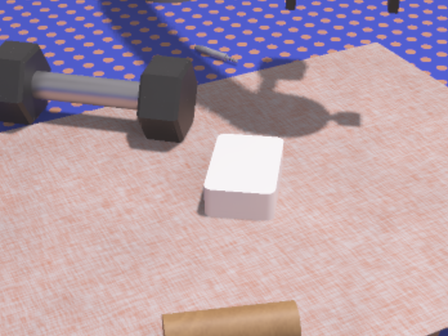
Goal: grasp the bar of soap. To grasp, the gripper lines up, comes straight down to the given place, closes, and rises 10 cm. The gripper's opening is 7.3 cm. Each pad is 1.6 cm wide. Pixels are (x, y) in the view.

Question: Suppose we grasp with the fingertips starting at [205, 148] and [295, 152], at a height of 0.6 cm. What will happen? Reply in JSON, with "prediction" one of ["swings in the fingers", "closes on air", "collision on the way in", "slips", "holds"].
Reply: {"prediction": "slips"}
